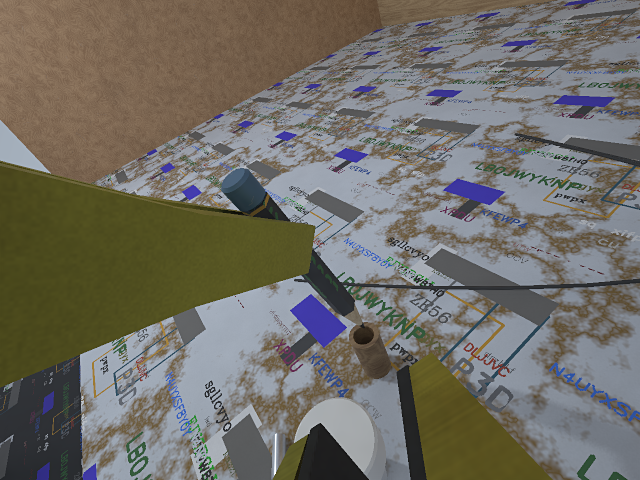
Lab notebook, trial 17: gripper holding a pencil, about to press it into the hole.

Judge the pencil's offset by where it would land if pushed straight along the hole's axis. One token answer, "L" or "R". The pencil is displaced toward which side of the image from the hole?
R

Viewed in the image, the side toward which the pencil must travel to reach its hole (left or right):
Left

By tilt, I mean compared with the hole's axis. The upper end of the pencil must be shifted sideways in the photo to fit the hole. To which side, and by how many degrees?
Right, 10°

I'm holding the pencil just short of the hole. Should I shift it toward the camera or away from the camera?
I should shift it away from the camera.

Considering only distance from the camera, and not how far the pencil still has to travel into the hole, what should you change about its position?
Move it farther from the camera

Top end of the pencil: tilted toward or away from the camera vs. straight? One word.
toward

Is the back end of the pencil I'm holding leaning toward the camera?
Yes.
